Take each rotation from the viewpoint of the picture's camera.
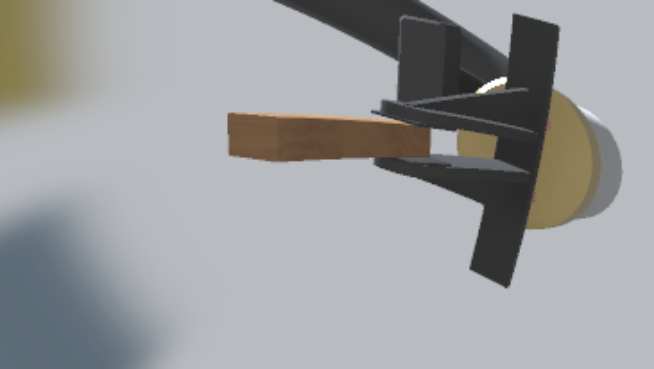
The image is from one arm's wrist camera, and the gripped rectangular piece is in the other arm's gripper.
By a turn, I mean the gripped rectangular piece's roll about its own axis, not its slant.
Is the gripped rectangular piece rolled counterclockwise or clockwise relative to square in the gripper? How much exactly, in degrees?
Counterclockwise, 7°
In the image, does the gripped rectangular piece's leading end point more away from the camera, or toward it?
Toward
